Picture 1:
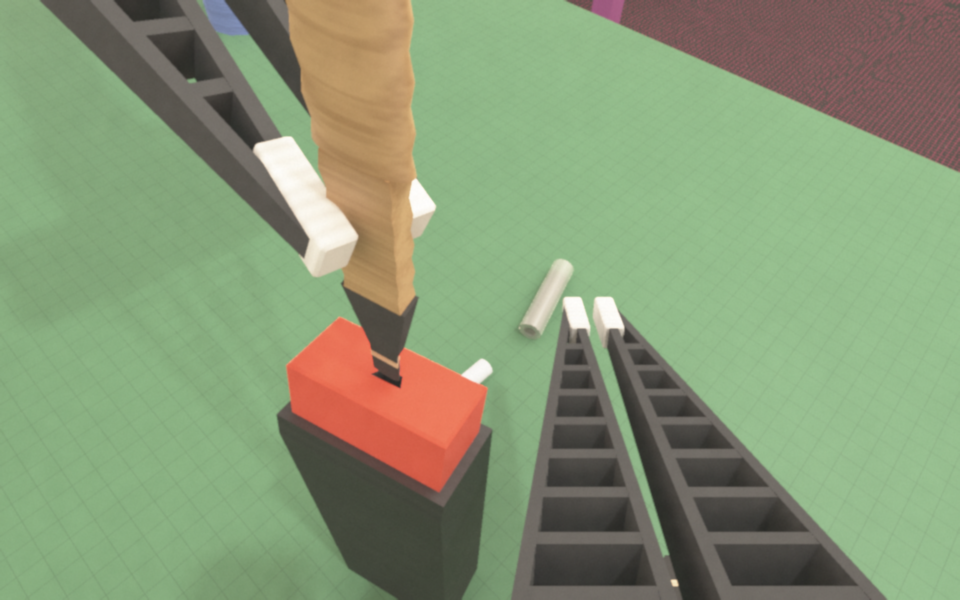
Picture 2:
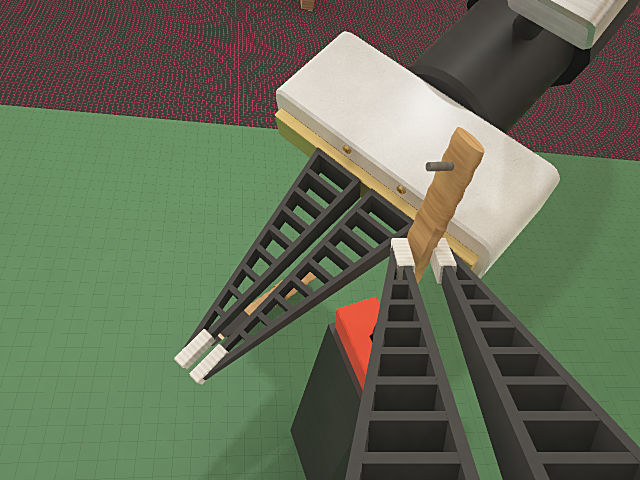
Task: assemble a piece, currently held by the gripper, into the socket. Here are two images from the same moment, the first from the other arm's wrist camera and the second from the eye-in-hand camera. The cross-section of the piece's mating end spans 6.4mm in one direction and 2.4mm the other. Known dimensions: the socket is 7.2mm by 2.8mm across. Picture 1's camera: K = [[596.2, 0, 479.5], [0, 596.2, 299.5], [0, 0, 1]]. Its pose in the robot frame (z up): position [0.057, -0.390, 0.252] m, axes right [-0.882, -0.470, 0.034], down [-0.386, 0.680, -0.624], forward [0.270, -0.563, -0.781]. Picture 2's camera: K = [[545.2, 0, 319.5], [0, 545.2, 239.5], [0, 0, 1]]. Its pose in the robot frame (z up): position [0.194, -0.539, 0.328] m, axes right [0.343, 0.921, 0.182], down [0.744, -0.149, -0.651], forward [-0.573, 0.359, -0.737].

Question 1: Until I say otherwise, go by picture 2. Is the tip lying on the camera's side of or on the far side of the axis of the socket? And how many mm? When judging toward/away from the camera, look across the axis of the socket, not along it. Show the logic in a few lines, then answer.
Picture 2: tip at (374, 339), socket at (374, 339)
Picture 1: tip at (390, 375), socket at (389, 376)
Let g be the gap along the axis, d the offset away from picture 2's camera, and s the offset to the right in picture 2
s ≈ -0.1 mm
In picture 2 it looks 0.2 mm out along the axis: 0.47 g + 0.88 d = 0.2
In picture 1 it looks 0.3 mm out along the axis: 0.65 g - 0.68 d - 0.33 s = 0.3
Solving: g = 0.4 mm, d = 0.0 mm
Answer: 0.0 mm
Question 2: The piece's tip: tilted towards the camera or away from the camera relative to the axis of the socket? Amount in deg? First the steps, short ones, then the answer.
If it were straight, the piece would be seen about 28° from end-on
It's seen about 43° from end-on
Its tail end leans 43 - 28 = 15° away from the camera, so its tip points towards the camera
Answer: towards, 15°
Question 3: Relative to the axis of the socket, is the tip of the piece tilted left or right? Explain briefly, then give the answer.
Tip at (374, 339)
50 mm back along its center line: (416, 252)
If it were straight, that would be at (386, 270)
The difference has a component of 26.9 px right
At about 2.91 px/mm, that's 26.9 / 2.91 = 9.2 mm
Its tail end leans asin(9.2 / 50) = 11° that way, so its tip points left
Answer: left
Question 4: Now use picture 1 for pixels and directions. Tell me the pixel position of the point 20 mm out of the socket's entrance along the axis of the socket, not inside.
(392, 309)
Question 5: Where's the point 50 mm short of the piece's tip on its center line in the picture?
(372, 235)
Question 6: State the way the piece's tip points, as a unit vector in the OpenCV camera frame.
[-0.08, 0.52, 0.85]
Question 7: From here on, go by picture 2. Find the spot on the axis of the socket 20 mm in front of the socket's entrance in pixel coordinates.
(379, 315)
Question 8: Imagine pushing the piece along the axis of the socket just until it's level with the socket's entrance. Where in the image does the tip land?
(374, 339)
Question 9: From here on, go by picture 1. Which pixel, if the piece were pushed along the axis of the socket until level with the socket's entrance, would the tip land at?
(390, 376)
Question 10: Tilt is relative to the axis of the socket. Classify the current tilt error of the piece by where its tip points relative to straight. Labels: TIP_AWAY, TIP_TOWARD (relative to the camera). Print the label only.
TIP_AWAY
